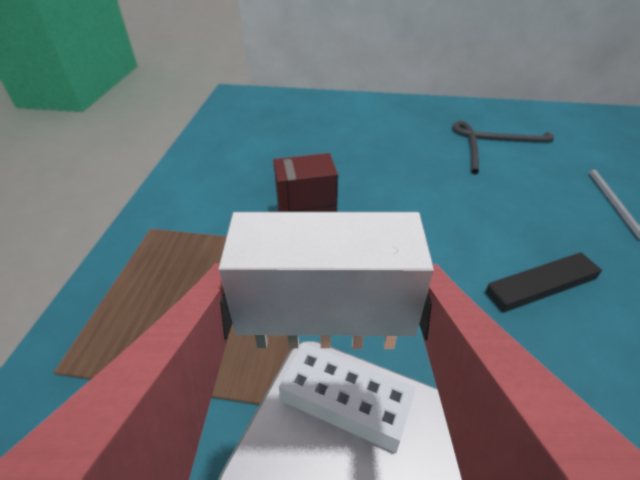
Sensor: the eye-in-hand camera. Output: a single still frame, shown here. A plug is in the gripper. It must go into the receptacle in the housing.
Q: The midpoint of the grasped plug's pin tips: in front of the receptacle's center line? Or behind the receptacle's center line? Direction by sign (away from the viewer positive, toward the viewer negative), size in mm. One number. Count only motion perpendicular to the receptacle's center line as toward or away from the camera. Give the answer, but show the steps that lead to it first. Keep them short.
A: Bottom at (325, 331), receptacle at (347, 387)
Gap along the axis ≈ 42.7 mm
Pushed straight in, it lands at (325, 404)
Its miss has a component of 18.3 px toward the viewer
Scale that way ≈ 2.86 px/mm
Offset = 18.3 / 2.86 = 6.4 mm
Final answer: -6.4

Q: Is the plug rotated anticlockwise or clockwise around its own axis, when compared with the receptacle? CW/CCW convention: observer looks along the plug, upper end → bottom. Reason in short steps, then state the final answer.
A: Across its bottom, its midline runs from (259, 330) to (391, 331)
Matched to the receptacle, that would run from (267, 309) to (389, 355)
So it's rolled about 24° anticlockwise
Final answer: Anticlockwise

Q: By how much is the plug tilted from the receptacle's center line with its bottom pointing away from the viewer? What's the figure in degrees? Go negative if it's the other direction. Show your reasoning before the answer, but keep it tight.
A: If it were straight, the plug would be seen about 34° from end-on
It's seen about 34° from end-on
Its upper end leans 34 - 34 = 0°
Final answer: 0
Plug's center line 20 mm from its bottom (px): (325, 280)
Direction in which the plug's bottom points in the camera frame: [0.01, 0.73, 0.69]
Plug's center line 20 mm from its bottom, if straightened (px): (325, 281)
